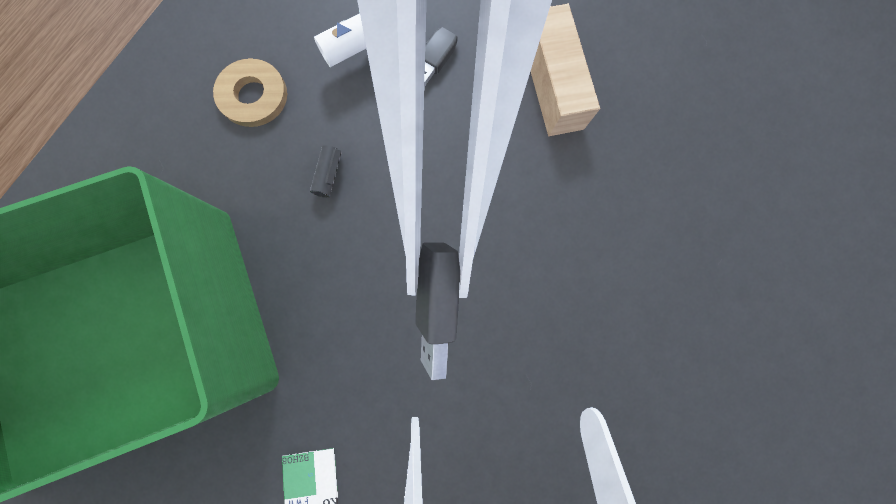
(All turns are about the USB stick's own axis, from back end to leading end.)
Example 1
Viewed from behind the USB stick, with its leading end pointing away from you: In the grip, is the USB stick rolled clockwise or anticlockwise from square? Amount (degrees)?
anticlockwise, 19 deg
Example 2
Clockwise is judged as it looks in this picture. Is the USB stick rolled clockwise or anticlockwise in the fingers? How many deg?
anticlockwise, 19 deg
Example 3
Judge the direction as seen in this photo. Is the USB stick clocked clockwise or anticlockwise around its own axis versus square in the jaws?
anticlockwise
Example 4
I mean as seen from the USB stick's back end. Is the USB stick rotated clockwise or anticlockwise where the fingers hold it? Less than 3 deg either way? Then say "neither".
anticlockwise
